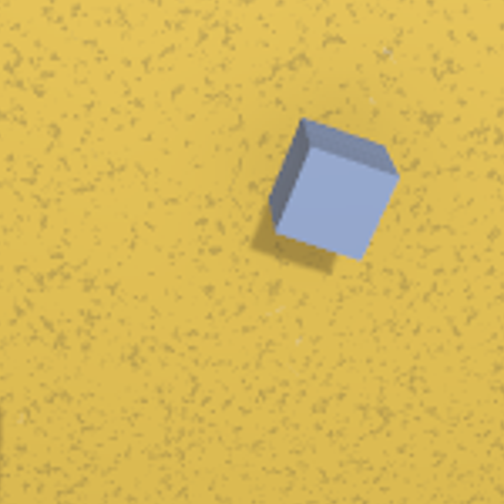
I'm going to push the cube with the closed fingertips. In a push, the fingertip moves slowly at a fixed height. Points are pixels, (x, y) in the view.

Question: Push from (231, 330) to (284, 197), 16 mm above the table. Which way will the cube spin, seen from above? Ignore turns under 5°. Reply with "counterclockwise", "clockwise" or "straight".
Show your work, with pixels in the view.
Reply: In the view, it goes mostly up.
The center of mass is at (331, 188). Projected to the push's height, it's at (333, 194).
The push's line passes left of the center of mass.
Pushing up, left of the center of mass, turns it clockwise.
Answer: clockwise
